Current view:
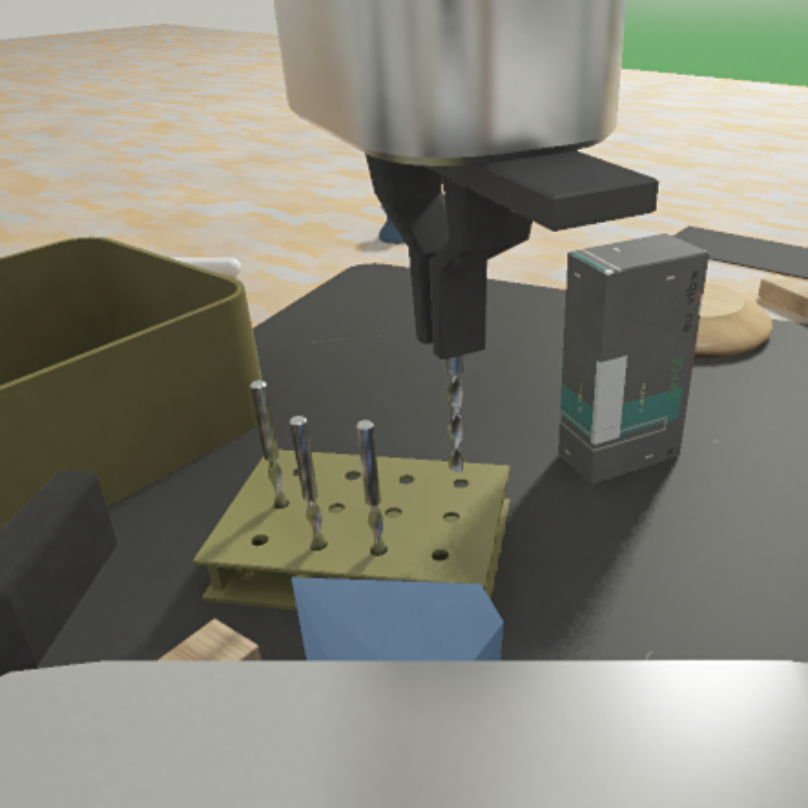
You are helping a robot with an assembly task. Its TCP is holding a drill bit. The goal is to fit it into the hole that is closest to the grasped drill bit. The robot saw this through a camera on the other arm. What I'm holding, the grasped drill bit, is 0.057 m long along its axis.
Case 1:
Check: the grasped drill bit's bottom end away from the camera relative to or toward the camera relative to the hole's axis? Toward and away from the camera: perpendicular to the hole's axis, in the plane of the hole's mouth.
toward
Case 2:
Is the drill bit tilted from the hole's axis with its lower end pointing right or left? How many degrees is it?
left, 1.3°
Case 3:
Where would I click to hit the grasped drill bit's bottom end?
[455, 469]
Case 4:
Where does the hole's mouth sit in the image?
[450, 516]
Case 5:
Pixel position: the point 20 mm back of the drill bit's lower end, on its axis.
[455, 409]
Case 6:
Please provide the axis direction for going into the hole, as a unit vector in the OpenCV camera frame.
[0.01, 0.83, 0.56]
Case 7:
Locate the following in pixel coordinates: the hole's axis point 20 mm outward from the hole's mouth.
[448, 462]
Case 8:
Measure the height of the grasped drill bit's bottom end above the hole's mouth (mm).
19.6 mm
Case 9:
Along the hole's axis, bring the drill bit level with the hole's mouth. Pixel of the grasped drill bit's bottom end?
[457, 523]
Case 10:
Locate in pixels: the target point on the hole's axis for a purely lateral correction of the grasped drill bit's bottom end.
[448, 463]
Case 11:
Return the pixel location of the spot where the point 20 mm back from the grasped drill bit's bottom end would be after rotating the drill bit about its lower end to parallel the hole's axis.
[453, 409]
